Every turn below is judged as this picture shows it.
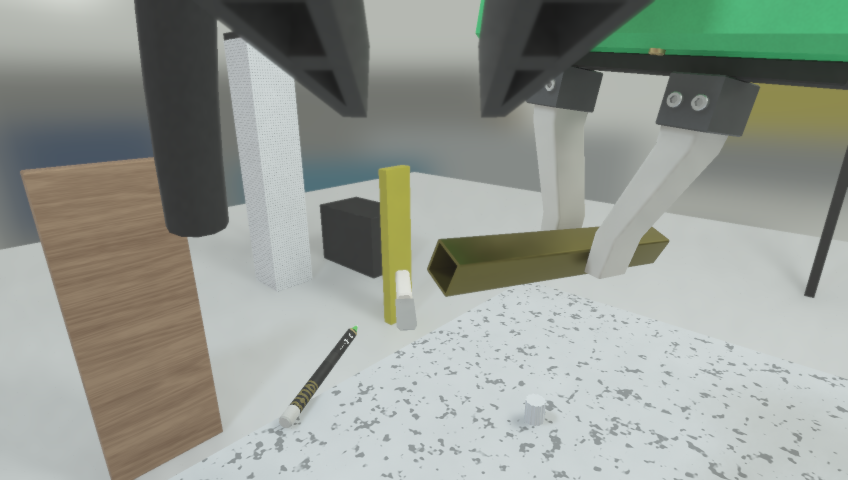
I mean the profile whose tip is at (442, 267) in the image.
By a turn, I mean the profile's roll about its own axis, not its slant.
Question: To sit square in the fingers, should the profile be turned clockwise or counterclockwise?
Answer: counterclockwise
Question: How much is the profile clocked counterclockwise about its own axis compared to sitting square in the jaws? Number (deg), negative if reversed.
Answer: -17
